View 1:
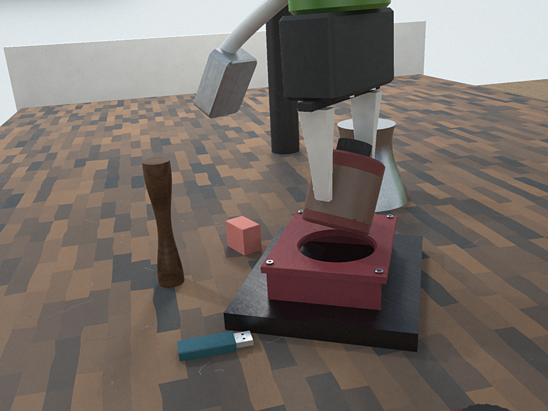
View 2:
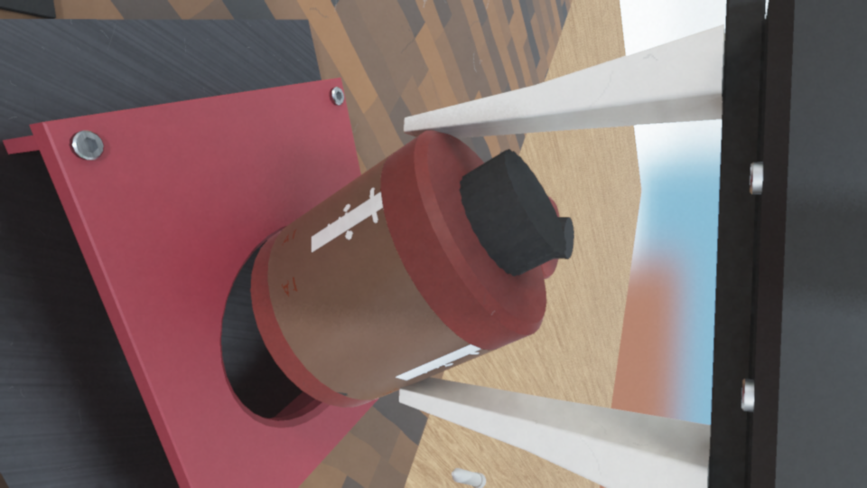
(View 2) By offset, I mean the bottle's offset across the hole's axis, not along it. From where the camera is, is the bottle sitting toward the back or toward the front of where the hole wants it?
front

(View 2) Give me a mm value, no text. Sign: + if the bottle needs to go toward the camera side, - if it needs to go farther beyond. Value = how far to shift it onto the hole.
-5.1

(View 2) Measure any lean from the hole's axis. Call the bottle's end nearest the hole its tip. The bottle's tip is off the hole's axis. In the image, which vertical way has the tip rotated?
Down

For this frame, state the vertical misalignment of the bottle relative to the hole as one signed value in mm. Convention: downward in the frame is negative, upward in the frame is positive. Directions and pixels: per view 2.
+3.1 mm
